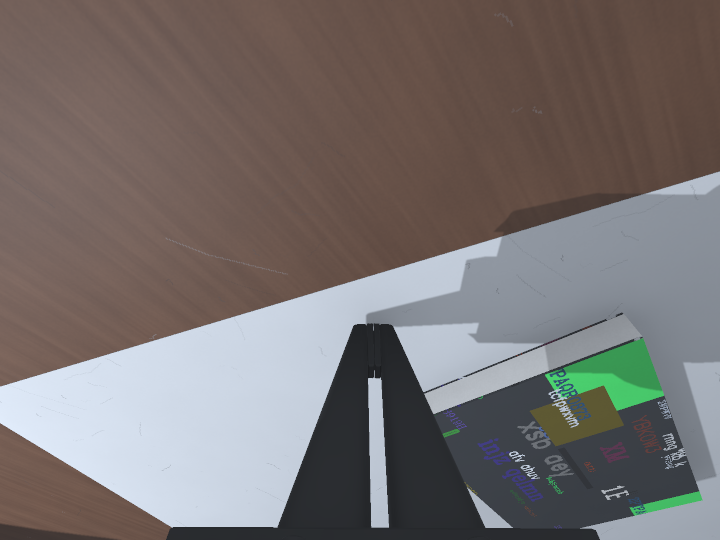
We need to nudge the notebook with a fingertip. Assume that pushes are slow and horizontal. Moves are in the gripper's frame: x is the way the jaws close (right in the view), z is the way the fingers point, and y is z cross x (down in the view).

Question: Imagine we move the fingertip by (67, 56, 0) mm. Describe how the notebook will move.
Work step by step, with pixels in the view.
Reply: The push goes from (372, 329) to (516, 418).
In the view, it goes mostly right.
The center of mass is at (562, 455). Projected to the push's height, it's at (560, 450).
The push's line passes through the center of mass.
Pushing right, through the center of mass, slides it with almost no turn.
Answer: It slides along with almost no turn.
